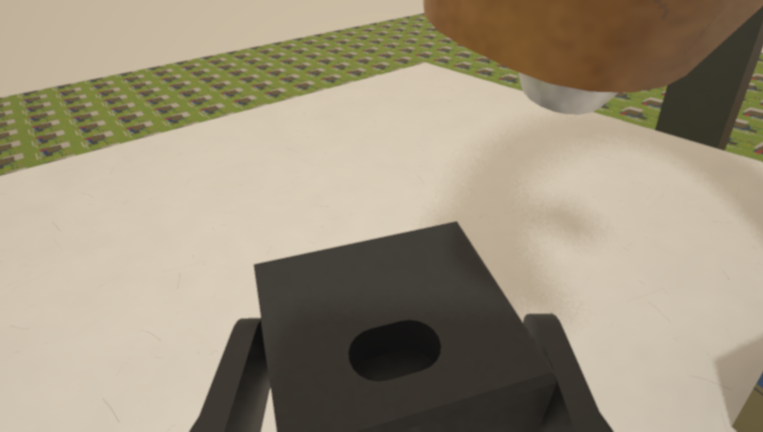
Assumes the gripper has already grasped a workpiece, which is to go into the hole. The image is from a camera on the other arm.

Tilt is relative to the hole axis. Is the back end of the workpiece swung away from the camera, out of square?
No

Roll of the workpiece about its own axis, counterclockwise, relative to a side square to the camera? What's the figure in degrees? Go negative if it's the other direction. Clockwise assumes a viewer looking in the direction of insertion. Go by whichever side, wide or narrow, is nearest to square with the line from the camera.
-20.1

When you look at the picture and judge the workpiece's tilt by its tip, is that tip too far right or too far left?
The tip is too far left.

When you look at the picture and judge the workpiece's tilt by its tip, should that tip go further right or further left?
The tip should go further right.

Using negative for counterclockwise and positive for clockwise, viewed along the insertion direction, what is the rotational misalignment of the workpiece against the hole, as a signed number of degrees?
-27.8°
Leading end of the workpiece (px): [573, 82]
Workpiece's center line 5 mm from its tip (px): [594, 24]
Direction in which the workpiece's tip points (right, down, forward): [-0.03, 0.68, 0.73]
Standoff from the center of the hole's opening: 42 mm
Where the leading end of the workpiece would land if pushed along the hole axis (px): [498, 365]
